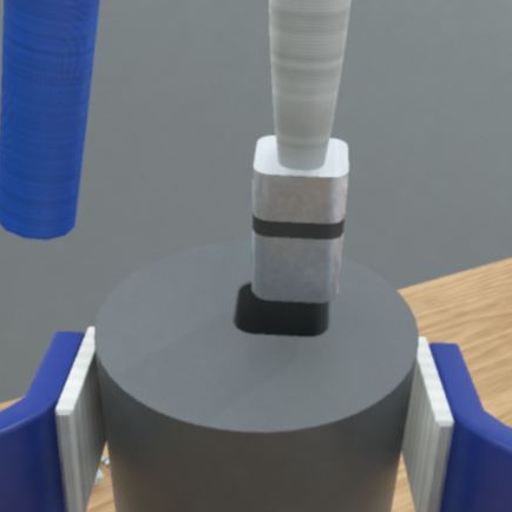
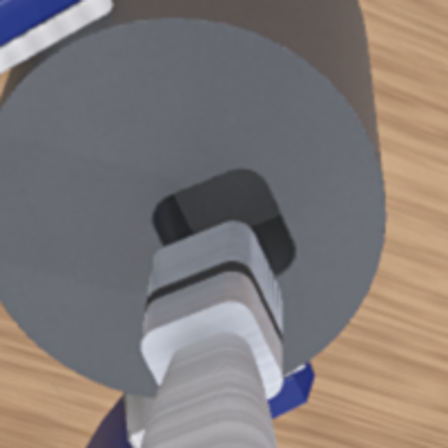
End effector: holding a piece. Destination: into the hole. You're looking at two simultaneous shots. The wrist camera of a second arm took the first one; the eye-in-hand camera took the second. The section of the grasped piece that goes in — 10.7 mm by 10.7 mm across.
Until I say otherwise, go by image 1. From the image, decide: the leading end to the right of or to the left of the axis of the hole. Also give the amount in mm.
1.5 mm right
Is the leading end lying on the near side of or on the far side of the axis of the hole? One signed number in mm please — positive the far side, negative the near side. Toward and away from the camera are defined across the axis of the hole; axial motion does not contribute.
-1.3
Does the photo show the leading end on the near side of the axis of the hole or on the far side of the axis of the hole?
near side
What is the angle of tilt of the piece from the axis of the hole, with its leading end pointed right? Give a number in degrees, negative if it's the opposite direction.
0.0
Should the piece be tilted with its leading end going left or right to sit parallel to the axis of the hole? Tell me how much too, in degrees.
0.0°
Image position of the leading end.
(295, 279)
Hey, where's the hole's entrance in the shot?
(282, 307)
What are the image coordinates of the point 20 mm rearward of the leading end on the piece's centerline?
(303, 129)
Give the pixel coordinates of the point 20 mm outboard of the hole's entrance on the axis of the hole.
(288, 167)
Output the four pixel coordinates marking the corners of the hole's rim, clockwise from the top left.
(240, 279), (328, 284), (328, 337), (232, 332)
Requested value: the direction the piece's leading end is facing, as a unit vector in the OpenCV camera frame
[-0.02, 0.80, 0.60]
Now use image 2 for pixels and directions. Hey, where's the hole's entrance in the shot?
(223, 236)
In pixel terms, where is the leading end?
(216, 278)
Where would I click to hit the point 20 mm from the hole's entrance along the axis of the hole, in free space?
(217, 335)
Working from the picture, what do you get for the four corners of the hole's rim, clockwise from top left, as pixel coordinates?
(143, 207), (255, 161), (303, 265), (194, 307)
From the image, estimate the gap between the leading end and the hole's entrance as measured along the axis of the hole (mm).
5.2
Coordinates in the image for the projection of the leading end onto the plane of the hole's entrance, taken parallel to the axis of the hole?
(218, 254)
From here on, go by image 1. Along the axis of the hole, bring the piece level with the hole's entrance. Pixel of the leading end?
(293, 313)
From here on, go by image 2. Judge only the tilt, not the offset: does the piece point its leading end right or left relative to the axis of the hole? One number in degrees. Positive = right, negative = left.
-0.5
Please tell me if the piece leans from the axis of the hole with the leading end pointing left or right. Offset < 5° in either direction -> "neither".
neither
